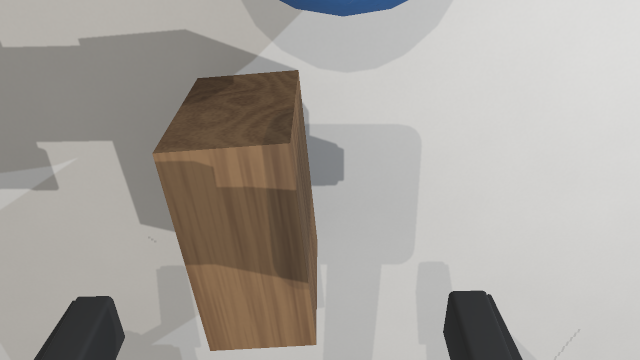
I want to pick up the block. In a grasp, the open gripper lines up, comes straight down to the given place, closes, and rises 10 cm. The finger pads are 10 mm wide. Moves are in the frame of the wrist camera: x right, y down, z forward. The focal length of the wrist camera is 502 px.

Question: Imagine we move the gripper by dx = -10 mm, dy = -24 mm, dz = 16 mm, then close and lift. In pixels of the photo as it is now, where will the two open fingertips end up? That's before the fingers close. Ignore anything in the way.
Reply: [107, 201] and [390, 196]

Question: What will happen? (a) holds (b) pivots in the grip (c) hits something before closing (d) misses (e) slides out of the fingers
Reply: a

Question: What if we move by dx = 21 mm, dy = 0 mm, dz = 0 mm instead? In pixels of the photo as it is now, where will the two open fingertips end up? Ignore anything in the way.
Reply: [219, 317] and [545, 312]

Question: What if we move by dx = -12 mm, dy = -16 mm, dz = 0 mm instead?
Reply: [62, 243] and [387, 238]

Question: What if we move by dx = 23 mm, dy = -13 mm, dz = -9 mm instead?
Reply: [217, 261] and [574, 256]
